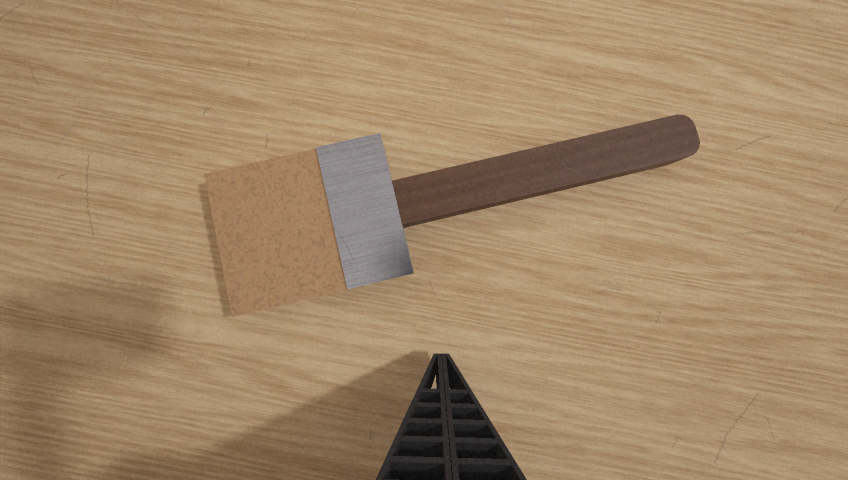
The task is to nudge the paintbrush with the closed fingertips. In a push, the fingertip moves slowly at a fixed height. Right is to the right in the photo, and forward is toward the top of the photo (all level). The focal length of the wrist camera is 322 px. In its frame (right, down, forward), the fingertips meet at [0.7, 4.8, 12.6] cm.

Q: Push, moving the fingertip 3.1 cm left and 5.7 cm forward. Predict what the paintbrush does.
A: It slides, and turns clockwise by about 15° (seen from above).

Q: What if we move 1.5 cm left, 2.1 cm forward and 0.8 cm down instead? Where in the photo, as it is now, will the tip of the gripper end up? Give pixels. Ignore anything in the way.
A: [402, 305]

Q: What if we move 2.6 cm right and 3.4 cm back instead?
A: [509, 454]
